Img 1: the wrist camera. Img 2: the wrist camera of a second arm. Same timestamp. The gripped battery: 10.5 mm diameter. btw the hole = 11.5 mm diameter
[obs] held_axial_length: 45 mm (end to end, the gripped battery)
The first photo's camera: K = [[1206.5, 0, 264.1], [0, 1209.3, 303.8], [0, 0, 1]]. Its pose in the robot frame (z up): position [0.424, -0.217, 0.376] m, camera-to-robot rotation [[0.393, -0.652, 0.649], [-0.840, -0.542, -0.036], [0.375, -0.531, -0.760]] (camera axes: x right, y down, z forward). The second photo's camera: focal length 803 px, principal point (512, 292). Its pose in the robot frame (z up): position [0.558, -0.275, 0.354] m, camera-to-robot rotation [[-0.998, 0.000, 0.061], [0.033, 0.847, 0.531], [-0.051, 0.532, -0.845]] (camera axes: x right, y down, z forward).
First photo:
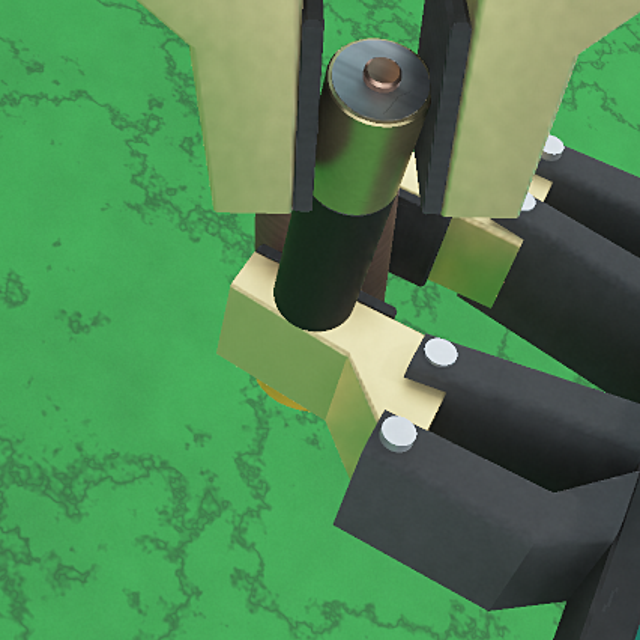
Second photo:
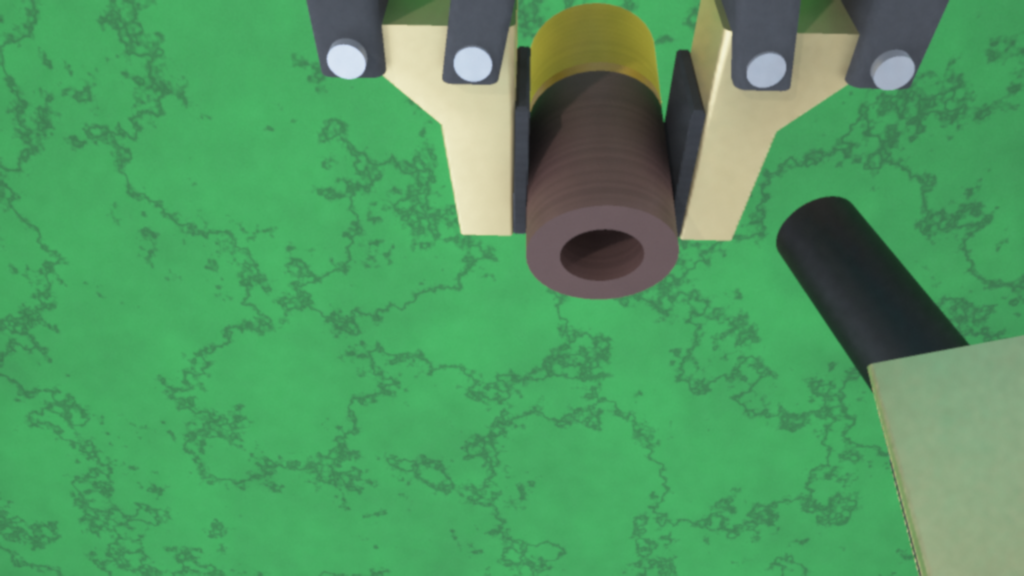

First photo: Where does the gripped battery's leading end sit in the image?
(314, 296)

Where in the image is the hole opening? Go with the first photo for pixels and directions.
(328, 170)

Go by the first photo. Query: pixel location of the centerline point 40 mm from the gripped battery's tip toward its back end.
(373, 104)

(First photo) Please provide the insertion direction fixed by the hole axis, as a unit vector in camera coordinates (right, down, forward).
[-0.02, 0.69, 0.72]

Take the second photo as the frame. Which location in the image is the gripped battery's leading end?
(814, 228)

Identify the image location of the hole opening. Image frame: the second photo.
(601, 256)

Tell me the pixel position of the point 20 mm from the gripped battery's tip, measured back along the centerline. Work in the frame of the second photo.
(899, 342)

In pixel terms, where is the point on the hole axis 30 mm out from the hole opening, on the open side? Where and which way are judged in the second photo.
(612, 461)

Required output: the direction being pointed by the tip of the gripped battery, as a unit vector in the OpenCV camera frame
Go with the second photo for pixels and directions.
[-0.19, -0.67, 0.72]

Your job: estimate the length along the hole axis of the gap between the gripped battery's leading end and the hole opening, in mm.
2 mm

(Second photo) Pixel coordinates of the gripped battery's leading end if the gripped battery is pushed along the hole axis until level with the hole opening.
(811, 215)

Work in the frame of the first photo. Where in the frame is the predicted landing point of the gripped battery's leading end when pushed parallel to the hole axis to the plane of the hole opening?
(313, 308)

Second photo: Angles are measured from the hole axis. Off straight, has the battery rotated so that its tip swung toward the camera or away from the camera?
Away from the camera

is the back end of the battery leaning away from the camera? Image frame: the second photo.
no

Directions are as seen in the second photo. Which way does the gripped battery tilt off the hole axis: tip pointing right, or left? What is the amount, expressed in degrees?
Left, 15°

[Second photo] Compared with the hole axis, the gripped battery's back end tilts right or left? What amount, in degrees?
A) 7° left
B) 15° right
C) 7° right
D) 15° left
B

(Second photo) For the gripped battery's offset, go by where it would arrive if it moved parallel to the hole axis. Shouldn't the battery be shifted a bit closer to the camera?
No

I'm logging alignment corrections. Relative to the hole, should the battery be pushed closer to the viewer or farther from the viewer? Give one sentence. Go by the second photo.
It should be pushed farther from the viewer.
